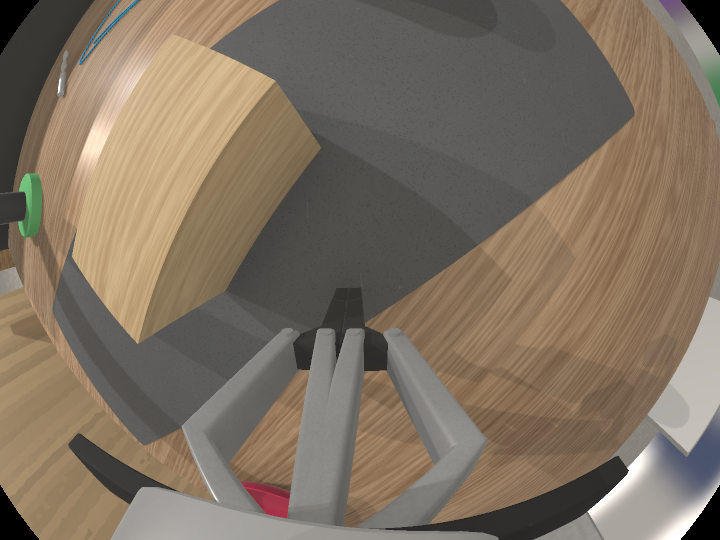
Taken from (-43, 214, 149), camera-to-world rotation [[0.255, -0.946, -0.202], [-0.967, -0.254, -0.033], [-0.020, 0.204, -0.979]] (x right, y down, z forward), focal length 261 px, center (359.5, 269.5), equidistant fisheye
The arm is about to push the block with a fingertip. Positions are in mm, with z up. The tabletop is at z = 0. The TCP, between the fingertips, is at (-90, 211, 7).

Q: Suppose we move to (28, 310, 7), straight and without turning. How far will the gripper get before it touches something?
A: About 48 mm
